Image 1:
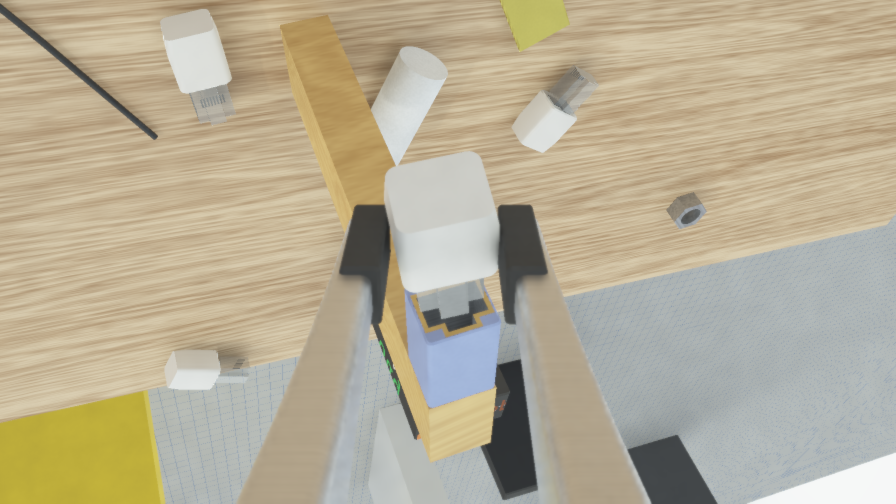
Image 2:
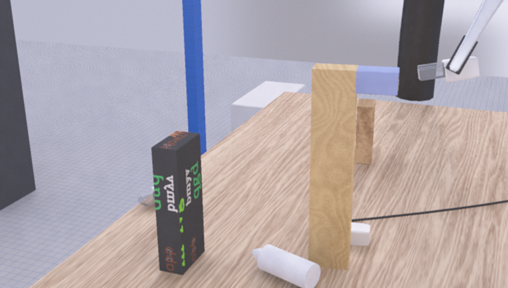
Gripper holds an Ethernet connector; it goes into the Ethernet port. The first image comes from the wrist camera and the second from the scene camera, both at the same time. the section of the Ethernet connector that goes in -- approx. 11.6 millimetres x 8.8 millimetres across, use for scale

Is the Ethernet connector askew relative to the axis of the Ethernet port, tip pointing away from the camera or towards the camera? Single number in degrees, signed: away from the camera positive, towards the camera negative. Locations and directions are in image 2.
-3.9

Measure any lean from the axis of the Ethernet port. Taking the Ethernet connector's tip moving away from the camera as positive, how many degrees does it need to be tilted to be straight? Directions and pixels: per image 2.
3.9°

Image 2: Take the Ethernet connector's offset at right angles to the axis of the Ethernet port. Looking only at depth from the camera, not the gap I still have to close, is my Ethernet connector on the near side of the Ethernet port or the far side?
It's on the far side.

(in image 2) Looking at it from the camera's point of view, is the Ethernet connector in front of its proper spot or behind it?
behind

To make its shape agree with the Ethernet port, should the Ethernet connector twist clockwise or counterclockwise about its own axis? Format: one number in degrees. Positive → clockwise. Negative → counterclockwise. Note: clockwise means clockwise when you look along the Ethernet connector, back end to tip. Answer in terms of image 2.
-7.6

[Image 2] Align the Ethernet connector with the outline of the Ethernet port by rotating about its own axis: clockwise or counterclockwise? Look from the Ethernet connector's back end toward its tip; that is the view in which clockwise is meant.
counterclockwise
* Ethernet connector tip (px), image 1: [448, 288]
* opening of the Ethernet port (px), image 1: [452, 304]
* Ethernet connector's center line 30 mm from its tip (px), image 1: [440, 206]
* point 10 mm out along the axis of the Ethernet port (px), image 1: [452, 273]
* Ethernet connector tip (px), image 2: [418, 74]
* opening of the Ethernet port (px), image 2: [398, 81]
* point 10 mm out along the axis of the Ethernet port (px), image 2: [415, 82]
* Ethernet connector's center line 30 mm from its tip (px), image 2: [469, 67]
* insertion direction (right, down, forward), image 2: [-0.97, -0.07, 0.22]
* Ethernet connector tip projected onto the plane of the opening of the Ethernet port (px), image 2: [399, 73]
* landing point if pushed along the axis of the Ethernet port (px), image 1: [448, 325]
